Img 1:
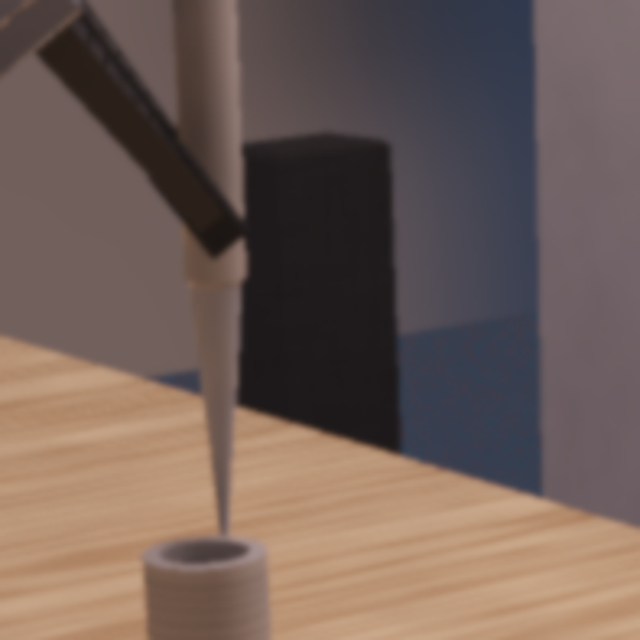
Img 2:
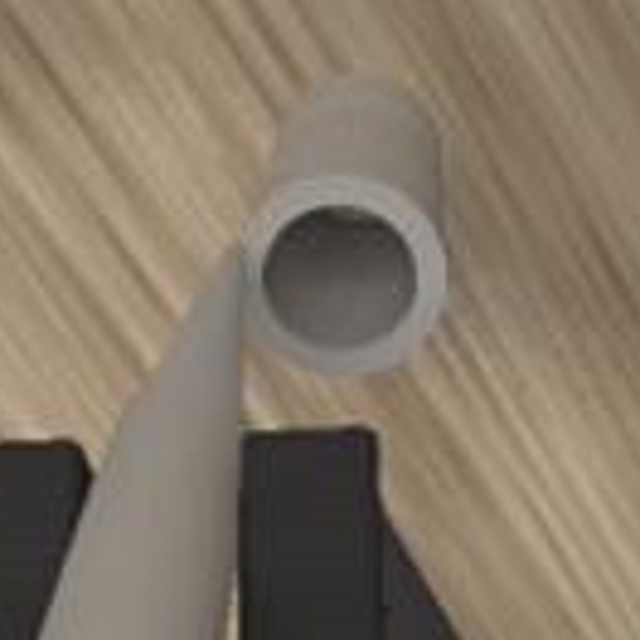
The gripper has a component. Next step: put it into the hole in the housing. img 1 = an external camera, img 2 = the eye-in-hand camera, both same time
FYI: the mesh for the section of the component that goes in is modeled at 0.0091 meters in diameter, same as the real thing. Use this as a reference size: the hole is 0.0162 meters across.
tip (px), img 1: (224, 534)
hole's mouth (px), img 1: (204, 552)
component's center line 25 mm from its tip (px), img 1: (219, 398)
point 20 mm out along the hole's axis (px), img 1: (198, 440)
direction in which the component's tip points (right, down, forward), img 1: [0.04, 0.94, 0.35]
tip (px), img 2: (235, 246)
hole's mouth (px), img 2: (339, 279)
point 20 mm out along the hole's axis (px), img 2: (328, 355)
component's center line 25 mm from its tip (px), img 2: (211, 335)
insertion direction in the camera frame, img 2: [0.02, -0.50, 0.87]
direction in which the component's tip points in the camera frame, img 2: [-0.01, -0.48, 0.88]
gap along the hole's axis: 0.2 mm
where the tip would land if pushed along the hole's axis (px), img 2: (235, 245)
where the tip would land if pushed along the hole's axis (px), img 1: (224, 535)
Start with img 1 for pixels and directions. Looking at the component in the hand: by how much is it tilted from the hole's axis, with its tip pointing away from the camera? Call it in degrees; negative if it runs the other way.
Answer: 2
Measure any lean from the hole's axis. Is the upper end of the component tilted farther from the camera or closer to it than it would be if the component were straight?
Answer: closer
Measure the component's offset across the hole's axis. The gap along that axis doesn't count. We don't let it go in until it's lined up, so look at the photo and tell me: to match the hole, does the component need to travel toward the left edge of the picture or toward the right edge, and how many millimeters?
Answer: Toward the left edge, 3.7 mm
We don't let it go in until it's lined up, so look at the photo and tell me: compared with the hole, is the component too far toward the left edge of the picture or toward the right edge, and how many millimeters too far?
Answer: Toward the right edge, 3.7 mm
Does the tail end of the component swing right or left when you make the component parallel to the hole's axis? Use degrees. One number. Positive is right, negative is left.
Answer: -1
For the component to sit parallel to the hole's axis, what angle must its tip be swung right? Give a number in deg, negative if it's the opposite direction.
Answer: 1
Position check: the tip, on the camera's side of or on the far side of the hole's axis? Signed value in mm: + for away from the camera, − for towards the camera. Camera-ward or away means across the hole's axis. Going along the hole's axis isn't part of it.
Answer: 10.7
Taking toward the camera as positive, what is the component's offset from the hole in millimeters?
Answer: -10.7 mm
